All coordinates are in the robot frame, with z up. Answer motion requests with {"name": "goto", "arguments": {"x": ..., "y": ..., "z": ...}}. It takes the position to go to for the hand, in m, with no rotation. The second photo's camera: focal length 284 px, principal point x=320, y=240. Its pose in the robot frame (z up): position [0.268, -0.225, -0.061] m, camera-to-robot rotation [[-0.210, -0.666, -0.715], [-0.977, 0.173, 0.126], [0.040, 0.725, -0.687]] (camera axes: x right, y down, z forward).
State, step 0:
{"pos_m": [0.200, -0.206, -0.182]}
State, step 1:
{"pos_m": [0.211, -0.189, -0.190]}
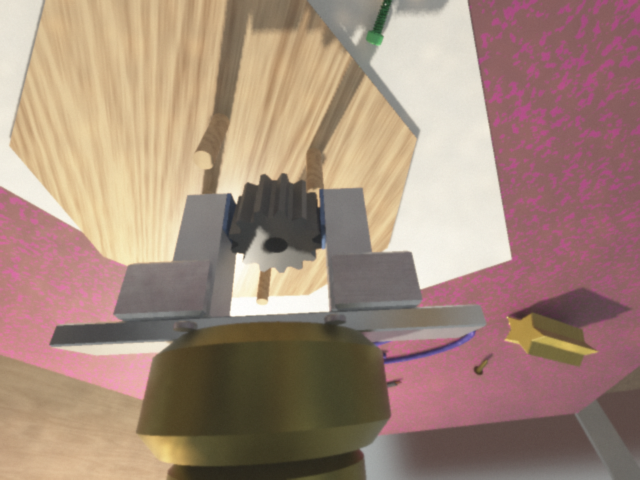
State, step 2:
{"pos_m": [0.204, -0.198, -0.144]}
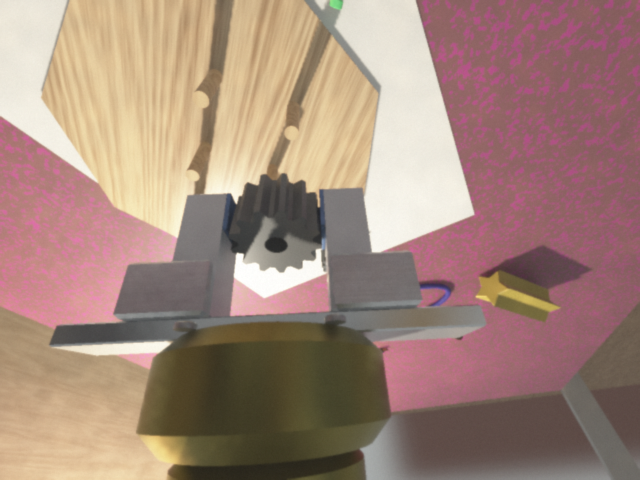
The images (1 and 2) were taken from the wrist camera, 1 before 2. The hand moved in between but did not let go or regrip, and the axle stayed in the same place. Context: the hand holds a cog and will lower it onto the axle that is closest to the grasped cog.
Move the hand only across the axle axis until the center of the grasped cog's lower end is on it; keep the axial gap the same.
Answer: {"name": "goto", "arguments": {"x": 0.205, "y": -0.202, "z": -0.144}}
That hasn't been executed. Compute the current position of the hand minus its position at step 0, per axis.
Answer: [0.004, 0.008, 0.038]
